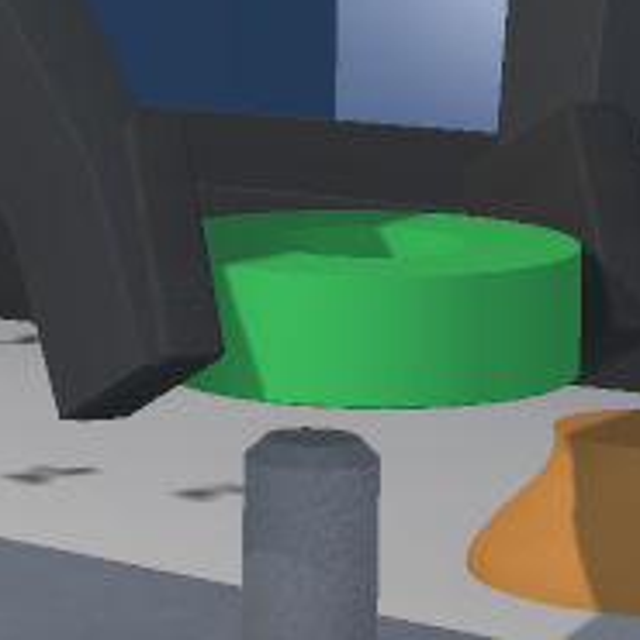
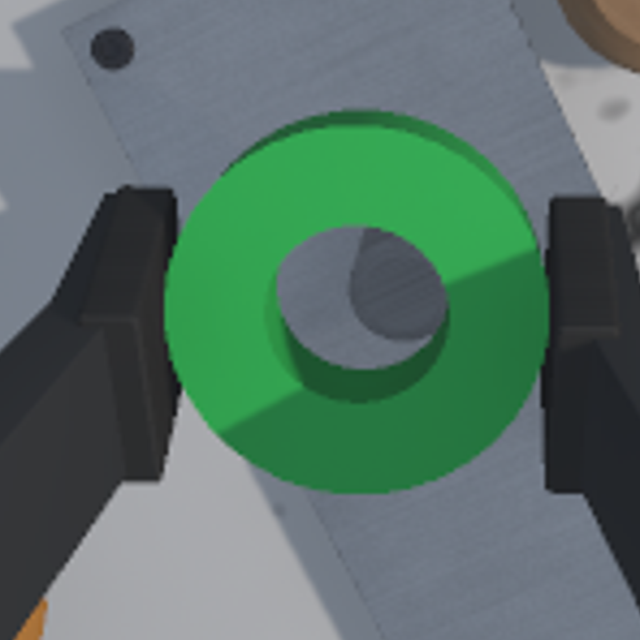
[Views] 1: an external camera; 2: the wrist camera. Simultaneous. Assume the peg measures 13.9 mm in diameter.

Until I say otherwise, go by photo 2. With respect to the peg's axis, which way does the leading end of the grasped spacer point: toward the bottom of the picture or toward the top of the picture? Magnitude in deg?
0 degrees

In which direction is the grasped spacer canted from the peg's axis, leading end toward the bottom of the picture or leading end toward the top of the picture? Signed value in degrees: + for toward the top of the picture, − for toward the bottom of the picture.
0

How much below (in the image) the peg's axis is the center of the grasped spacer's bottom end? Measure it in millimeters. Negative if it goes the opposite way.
-3

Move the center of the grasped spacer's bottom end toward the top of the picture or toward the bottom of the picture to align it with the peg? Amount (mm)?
Down, 3 mm

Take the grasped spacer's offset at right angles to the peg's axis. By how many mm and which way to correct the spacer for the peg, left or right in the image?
4 mm right

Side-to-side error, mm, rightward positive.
-4 mm
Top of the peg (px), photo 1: [312, 437]
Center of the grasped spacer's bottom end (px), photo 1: [364, 367]
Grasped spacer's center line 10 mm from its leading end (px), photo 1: [364, 270]
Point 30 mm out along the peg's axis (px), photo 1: [316, 145]
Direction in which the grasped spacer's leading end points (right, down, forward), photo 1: [0.00, 1.00, 0.05]
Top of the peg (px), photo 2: [402, 293]
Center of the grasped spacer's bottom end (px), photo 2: [363, 286]
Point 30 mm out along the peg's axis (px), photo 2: [390, 364]
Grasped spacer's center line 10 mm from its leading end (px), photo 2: [358, 308]
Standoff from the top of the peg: 7 mm
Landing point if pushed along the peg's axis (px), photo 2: [367, 272]
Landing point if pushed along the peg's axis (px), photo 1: [363, 439]
